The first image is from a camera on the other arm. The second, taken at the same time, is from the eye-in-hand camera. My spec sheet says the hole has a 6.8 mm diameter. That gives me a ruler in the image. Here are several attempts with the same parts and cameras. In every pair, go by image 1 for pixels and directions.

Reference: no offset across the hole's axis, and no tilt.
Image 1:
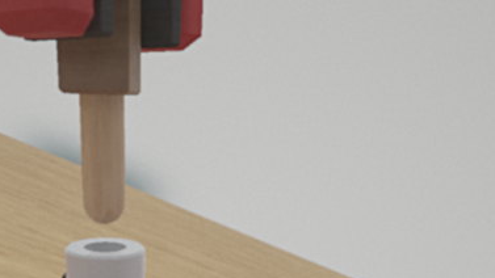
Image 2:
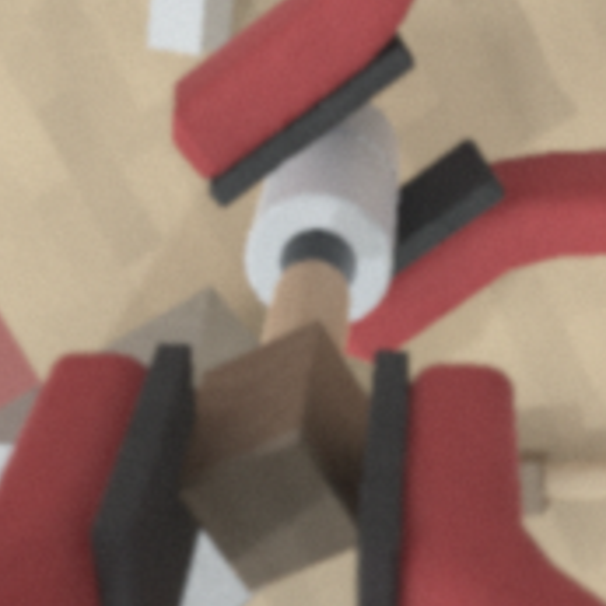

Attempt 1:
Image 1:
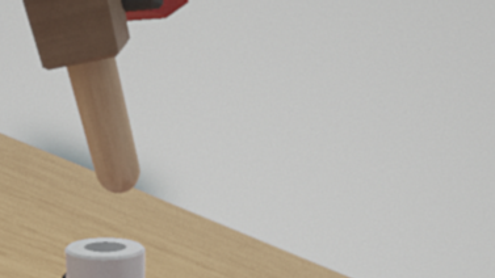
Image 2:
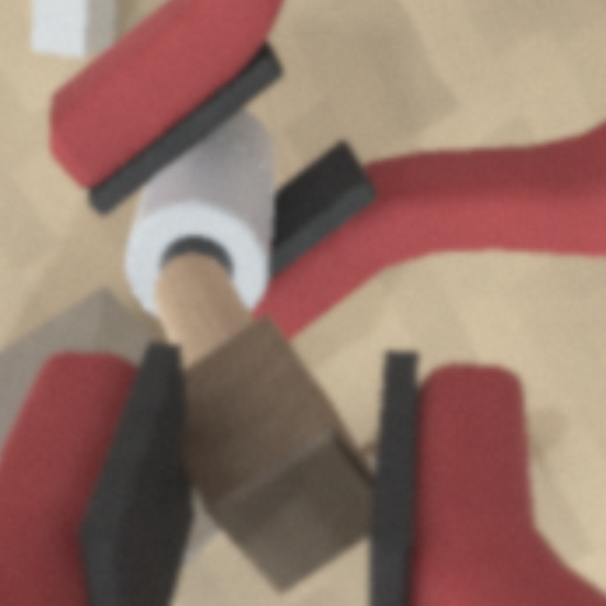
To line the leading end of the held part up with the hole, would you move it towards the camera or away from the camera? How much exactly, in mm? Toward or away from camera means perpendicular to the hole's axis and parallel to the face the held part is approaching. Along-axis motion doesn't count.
Away, 2.4 mm
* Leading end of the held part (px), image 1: (123, 191)
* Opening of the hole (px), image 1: (105, 246)
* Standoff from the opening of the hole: 9.0 mm

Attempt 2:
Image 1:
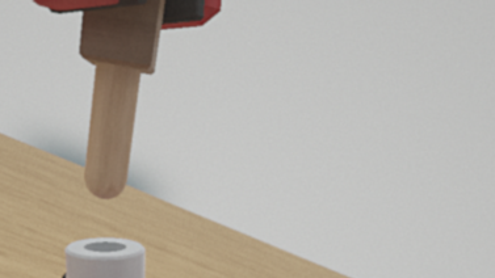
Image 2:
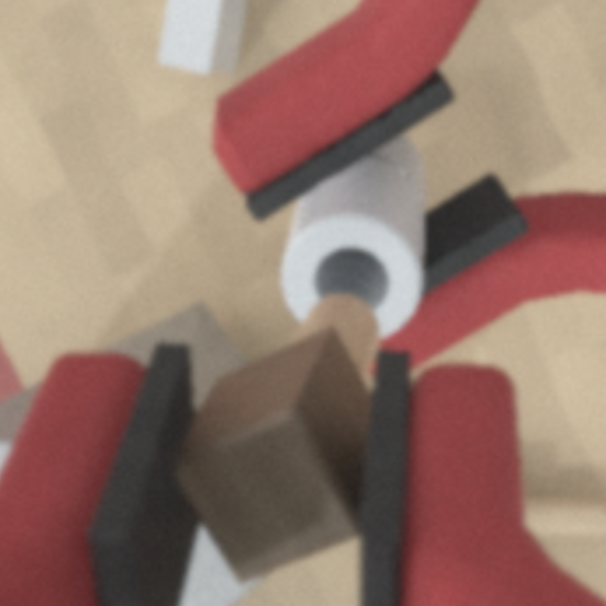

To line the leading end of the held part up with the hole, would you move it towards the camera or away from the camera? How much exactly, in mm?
0.0 mm
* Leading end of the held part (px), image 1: (103, 198)
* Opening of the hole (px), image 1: (105, 246)
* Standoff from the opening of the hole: 7.5 mm

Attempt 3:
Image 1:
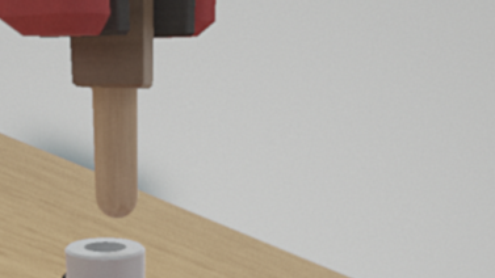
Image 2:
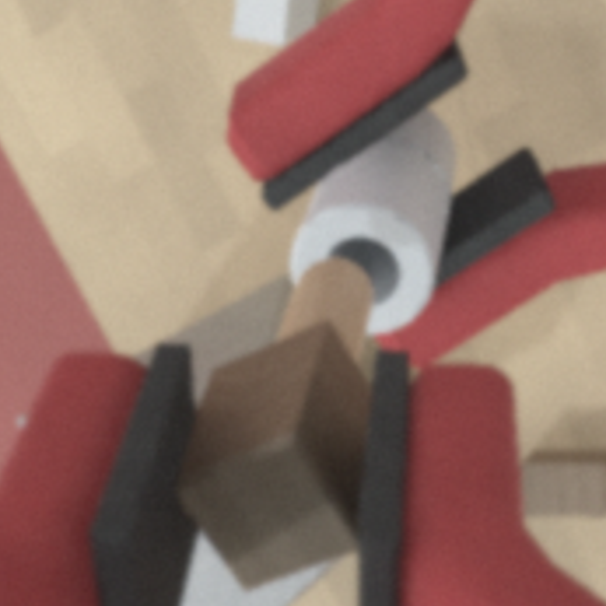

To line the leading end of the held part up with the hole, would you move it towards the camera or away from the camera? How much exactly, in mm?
0.0 mm
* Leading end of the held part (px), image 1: (117, 217)
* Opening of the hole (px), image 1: (105, 246)
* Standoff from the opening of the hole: 4.6 mm

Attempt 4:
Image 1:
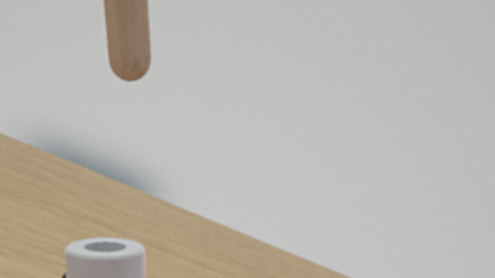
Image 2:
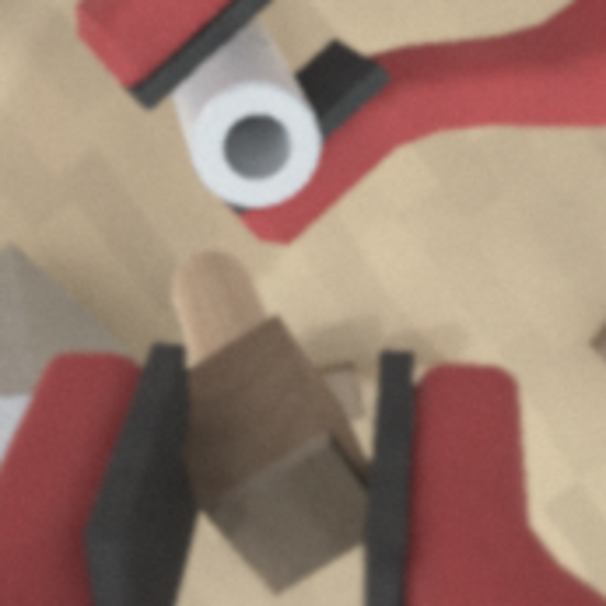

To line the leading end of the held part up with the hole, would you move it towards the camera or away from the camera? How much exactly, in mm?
Towards, 6.9 mm
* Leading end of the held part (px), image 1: (131, 81)
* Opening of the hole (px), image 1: (105, 246)
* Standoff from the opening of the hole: 24.0 mm

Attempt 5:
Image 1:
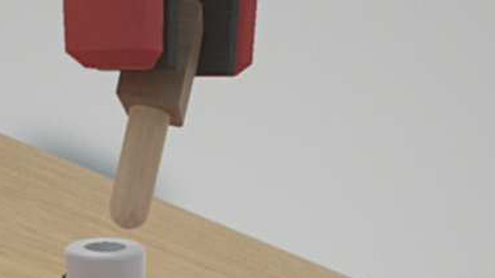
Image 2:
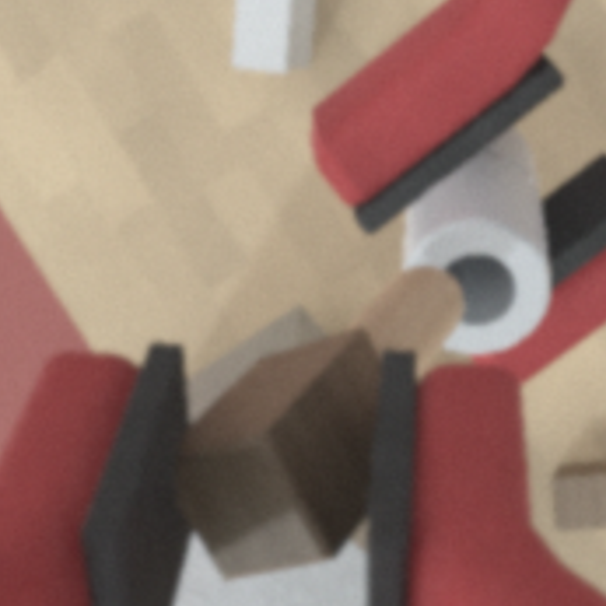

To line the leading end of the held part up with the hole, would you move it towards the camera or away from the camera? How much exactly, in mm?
Towards, 1.5 mm
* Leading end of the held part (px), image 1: (124, 228)
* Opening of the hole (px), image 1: (105, 246)
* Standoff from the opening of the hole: 2.5 mm
